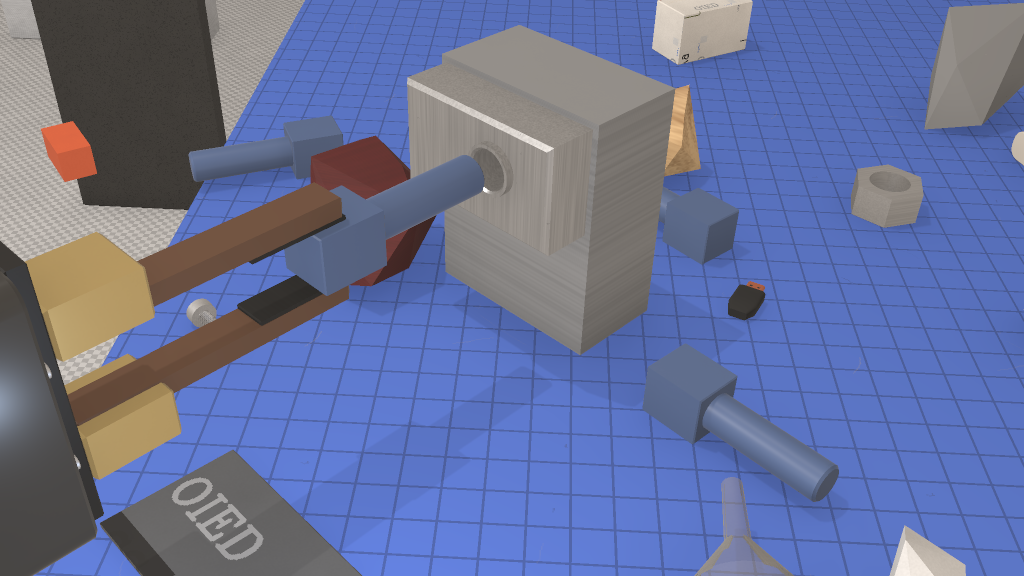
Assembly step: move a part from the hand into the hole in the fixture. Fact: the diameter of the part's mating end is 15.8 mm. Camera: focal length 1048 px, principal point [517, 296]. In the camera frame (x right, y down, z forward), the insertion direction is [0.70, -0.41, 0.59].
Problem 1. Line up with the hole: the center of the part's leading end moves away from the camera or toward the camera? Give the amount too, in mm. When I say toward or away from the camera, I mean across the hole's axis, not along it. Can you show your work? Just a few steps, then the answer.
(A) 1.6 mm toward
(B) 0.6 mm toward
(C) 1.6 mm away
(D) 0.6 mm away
Tip at [471, 173], hole at [486, 171]
Gap along the axis ≈ 5.8 mm
Pushed straight in, it lands at [482, 168]
Its miss has a component of 2.5 px away from the camera
Scale that way ≈ 1.6 px/mm
Offset = 2.5 / 1.6 = 1.6 mm
So: A
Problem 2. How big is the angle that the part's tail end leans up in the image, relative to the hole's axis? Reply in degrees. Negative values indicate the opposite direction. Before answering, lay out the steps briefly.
Tip at [471, 173]
50 mm back along its center line: [368, 223]
If it were straight, that would be at [368, 223]
The difference has a component of 0.4 px down in the image
At about 2.88 px/mm, that's 0.4 / 2.88 = 0.1 mm
Its tail end leans asin(0.1 / 50) = 0° that way
So: 0
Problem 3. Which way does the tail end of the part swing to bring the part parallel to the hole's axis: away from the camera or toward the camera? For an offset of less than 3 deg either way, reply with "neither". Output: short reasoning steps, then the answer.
If it were straight, the part would be seen about 53° from end-on
It's seen about 53° from end-on
Its tail end leans 53 - 53 = 0°
So: neither
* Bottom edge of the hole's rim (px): [496, 191]
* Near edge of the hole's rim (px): [499, 165]
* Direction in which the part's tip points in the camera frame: [0.70, -0.42, 0.58]
